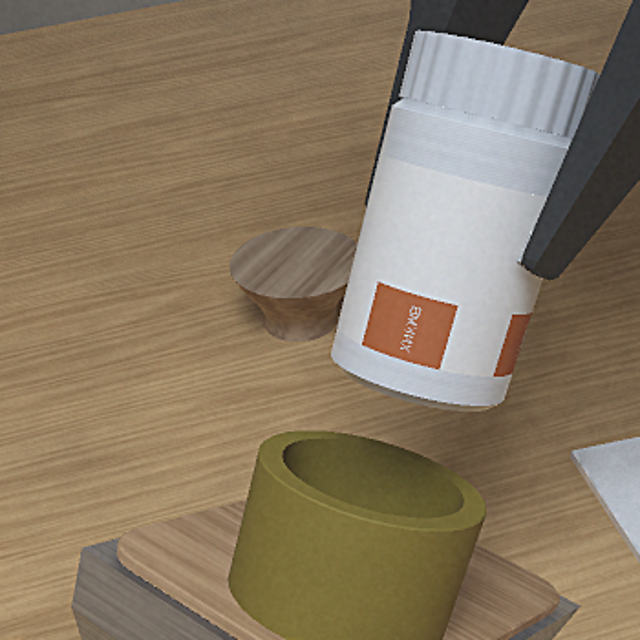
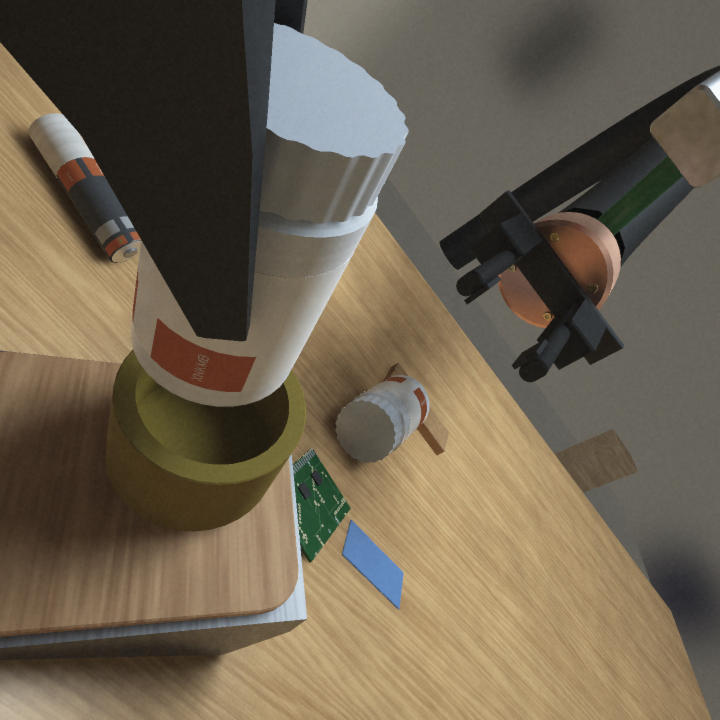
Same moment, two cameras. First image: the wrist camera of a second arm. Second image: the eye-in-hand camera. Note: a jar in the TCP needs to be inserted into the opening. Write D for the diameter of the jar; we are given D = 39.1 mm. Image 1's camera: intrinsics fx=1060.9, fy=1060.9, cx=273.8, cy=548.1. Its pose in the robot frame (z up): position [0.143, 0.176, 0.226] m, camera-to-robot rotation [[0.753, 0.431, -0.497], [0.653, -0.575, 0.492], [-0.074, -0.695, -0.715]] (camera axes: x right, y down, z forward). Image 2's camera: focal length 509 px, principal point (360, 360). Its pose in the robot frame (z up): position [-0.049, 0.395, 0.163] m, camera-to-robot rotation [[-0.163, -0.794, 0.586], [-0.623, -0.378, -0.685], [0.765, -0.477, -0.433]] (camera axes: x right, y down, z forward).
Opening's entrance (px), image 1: (373, 475)
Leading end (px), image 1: (414, 383)
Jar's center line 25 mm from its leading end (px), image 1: (446, 270)
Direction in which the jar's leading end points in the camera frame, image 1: [-0.22, 0.89, 0.40]
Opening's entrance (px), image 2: (217, 395)
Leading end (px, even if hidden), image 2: (215, 343)
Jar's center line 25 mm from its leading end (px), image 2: (238, 272)
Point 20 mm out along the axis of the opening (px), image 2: (233, 353)
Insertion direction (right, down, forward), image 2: [-0.40, 0.60, 0.69]
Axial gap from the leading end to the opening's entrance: 22.0 mm
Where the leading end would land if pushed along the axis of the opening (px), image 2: (199, 391)
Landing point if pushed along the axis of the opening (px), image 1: (387, 474)
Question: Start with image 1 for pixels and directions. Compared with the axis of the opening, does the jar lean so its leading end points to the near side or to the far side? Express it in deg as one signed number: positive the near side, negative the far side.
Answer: 1
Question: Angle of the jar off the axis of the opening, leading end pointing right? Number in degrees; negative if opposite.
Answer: 1
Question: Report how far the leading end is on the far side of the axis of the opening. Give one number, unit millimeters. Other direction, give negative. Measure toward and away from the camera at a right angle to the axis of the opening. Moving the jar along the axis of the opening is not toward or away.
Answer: 3.8
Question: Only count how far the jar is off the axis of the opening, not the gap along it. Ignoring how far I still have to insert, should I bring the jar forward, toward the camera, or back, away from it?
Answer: I should bring it forward.
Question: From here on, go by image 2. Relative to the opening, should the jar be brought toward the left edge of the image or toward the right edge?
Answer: It should be brought toward the right edge.
